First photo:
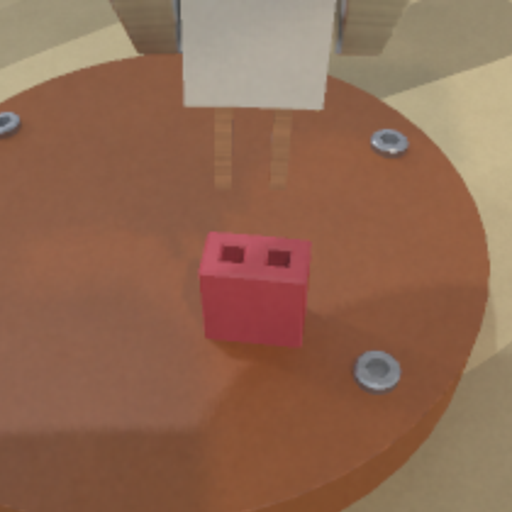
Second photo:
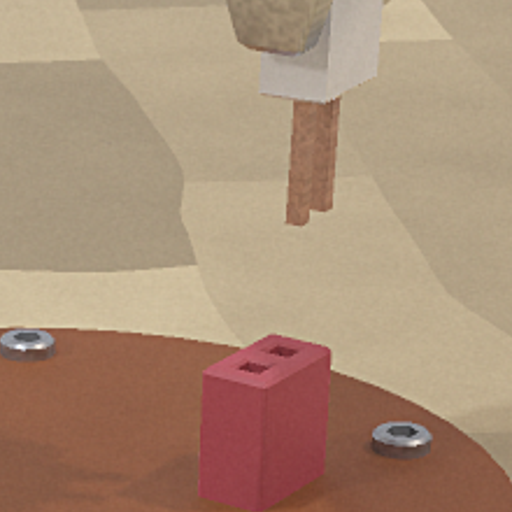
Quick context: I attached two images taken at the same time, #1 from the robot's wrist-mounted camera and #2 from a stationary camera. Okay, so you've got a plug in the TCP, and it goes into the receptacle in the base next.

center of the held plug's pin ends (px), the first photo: (250, 183)
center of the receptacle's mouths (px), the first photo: (255, 254)
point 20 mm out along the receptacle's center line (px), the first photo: (255, 113)
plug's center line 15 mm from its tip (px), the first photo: (255, 55)
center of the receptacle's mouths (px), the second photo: (268, 357)
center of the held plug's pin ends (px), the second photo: (309, 216)
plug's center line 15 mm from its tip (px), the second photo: (321, 44)
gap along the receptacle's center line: 14 mm
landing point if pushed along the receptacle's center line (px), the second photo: (300, 365)
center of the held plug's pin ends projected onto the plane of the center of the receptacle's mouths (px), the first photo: (251, 276)
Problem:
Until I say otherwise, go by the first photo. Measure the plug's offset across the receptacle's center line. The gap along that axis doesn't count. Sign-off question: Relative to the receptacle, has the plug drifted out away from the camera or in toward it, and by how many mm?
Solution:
In toward the camera, 3 mm
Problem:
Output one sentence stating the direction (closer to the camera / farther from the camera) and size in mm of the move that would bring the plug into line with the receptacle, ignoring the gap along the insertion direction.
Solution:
Move it 3 mm farther from the camera.
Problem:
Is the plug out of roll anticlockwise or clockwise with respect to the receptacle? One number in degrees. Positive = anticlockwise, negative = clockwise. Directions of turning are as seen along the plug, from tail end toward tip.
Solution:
+7
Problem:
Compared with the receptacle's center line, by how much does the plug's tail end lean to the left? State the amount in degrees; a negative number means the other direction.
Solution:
-2
